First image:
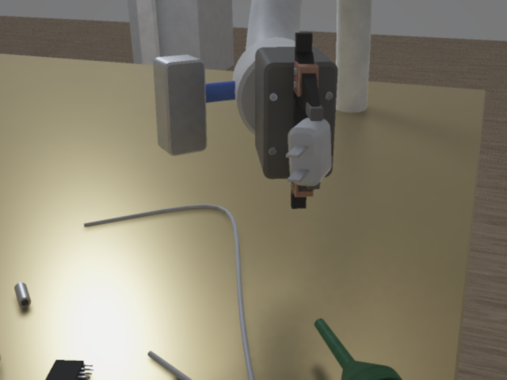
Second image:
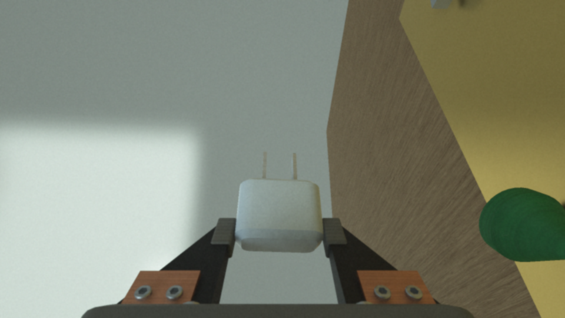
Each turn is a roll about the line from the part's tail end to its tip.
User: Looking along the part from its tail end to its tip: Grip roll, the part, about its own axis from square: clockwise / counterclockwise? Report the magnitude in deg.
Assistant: clockwise, 4.8°
